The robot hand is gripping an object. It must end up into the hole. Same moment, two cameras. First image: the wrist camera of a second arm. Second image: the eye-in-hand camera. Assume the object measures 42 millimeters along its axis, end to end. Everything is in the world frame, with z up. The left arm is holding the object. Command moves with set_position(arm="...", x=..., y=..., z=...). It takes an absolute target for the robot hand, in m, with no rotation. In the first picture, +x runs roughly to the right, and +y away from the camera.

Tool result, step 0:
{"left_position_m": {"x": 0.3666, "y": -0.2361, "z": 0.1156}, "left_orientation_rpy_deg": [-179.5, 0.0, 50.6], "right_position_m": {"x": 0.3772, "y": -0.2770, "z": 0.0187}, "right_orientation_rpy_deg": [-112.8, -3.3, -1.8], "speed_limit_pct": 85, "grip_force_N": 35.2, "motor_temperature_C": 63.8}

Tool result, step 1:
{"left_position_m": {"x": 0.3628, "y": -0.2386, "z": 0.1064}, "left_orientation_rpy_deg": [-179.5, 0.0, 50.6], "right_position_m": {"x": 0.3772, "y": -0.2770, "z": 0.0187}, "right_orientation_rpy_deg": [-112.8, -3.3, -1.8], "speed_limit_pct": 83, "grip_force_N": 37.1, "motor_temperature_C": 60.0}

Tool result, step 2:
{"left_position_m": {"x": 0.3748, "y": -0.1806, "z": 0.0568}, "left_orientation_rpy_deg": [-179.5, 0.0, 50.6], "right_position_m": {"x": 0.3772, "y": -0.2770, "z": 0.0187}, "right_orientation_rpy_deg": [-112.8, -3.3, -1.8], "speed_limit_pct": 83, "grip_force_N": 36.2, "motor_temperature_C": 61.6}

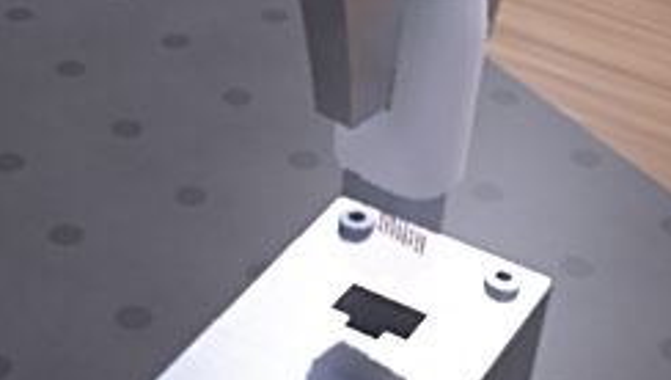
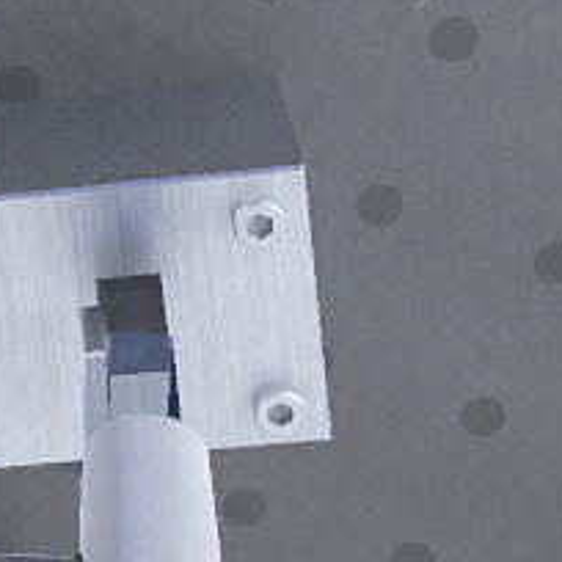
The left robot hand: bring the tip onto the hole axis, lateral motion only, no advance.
set_position(arm="left", x=0.3750, y=-0.1807, z=0.0568)
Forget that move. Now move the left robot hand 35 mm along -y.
set_position(arm="left", x=0.3748, y=-0.2156, z=0.0568)
